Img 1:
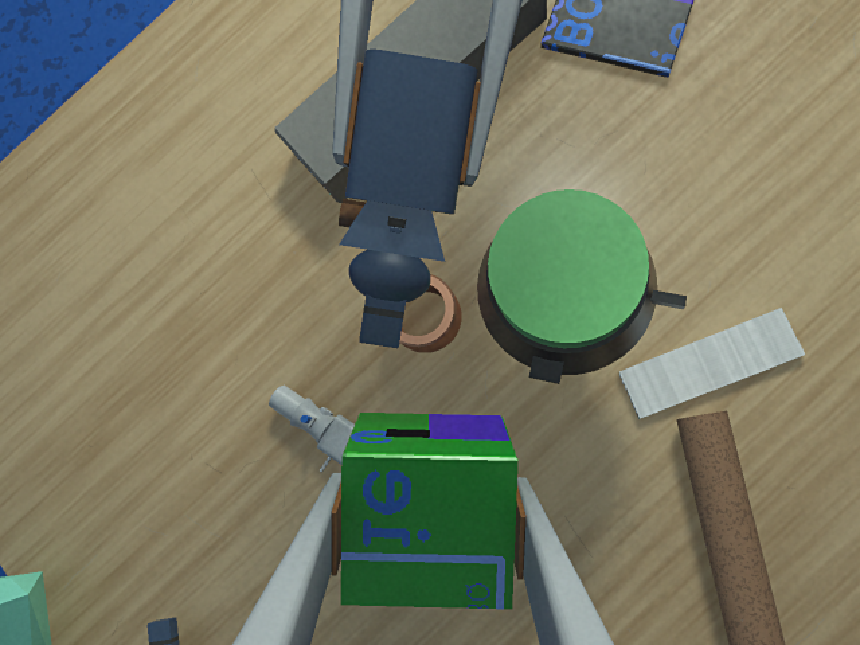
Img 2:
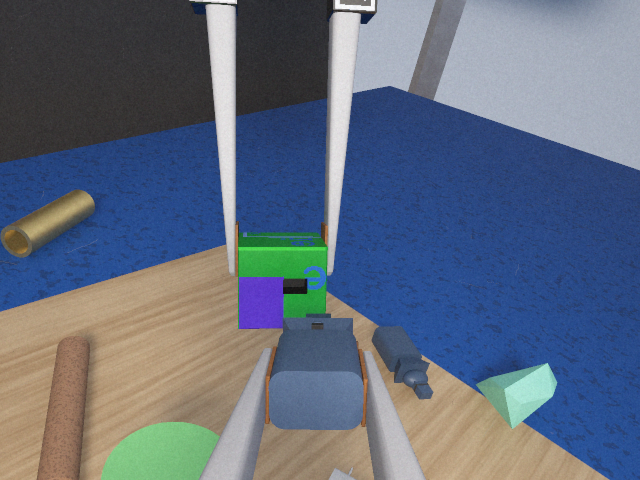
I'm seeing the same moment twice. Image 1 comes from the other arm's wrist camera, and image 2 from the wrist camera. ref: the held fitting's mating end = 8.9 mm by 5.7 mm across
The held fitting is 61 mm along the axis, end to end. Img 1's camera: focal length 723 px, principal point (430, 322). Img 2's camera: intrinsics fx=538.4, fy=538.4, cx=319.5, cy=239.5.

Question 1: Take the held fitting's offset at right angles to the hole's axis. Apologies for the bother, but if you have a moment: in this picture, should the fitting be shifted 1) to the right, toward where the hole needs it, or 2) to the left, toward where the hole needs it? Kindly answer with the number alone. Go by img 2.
2

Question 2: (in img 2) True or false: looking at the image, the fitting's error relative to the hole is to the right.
True

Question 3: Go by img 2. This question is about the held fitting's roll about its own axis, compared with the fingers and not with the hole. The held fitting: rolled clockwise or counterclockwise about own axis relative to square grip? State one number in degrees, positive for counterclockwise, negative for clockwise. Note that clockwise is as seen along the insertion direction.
+1

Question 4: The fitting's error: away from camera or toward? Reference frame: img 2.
Away from the camera.

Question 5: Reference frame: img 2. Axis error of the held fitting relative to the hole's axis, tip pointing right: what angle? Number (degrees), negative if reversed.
+7

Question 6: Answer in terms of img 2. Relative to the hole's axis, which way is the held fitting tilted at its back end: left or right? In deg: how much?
Left, 7°

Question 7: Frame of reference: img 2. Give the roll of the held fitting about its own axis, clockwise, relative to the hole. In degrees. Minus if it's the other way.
-1

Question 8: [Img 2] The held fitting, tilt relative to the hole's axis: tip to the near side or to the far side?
Far side
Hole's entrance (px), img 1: (407, 433)
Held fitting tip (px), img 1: (379, 343)
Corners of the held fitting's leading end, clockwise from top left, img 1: (361, 338), (398, 344), (397, 348), (359, 342)
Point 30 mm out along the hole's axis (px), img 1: (410, 295)
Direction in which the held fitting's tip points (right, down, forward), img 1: [-0.16, 0.98, 0.14]
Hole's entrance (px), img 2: (295, 286)
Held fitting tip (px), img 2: (318, 320)
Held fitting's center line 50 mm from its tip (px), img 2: (316, 381)
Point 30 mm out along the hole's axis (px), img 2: (302, 310)
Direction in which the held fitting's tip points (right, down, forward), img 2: [0.01, -0.18, 0.98]
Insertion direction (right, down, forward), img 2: [-0.13, -0.19, 0.97]
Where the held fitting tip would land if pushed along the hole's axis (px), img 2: (312, 305)
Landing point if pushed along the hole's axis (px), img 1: (378, 423)
